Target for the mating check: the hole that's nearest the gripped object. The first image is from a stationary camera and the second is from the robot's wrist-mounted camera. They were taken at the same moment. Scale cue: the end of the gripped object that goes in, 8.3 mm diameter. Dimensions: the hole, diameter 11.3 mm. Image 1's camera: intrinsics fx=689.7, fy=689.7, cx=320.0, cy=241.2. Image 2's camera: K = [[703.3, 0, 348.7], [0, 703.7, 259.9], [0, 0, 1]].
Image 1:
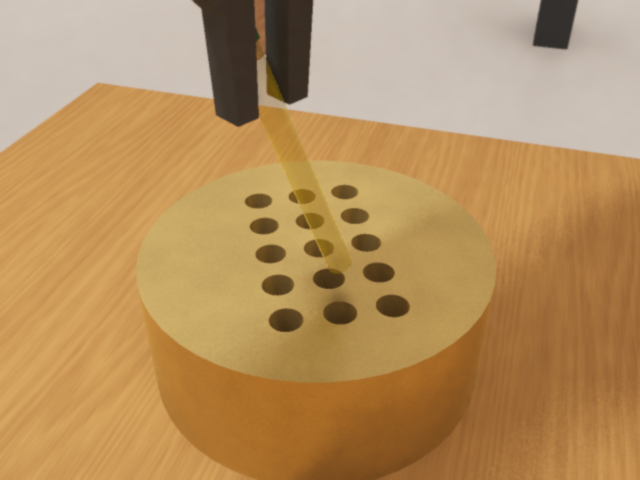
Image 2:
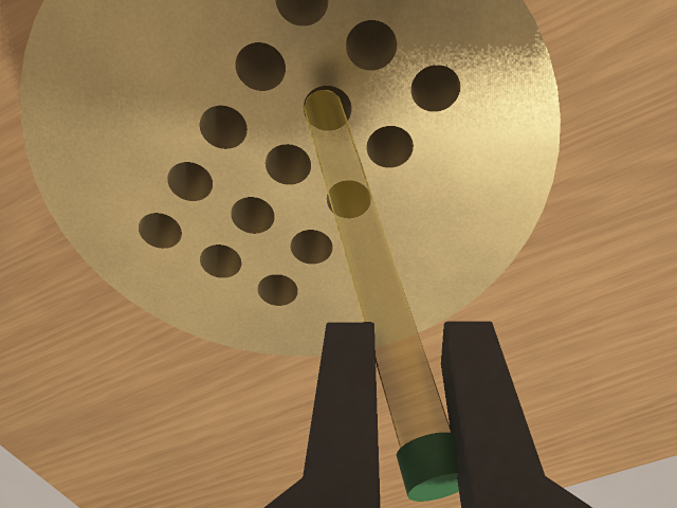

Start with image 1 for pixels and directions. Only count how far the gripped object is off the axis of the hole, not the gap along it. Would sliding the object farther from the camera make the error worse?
No
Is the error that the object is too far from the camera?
No
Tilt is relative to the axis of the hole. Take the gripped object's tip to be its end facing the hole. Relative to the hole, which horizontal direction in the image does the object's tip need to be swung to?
Left
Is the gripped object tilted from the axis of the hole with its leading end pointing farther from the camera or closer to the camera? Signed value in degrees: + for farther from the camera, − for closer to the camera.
-1
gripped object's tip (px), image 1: (340, 266)
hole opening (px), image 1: (328, 278)
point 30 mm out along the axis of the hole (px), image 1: (329, 206)
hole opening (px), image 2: (327, 108)
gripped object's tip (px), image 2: (321, 103)
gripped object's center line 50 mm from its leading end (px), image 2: (377, 282)
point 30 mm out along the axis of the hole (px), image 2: (322, 172)
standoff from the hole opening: 7.6 mm
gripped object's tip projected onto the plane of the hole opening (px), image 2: (323, 89)
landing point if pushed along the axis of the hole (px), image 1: (340, 283)
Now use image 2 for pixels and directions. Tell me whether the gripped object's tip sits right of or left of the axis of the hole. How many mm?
left, 1.4 mm
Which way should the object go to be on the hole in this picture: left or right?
right
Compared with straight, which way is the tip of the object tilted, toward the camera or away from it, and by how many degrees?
Toward the camera, 14°
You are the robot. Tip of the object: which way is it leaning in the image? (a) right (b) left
b
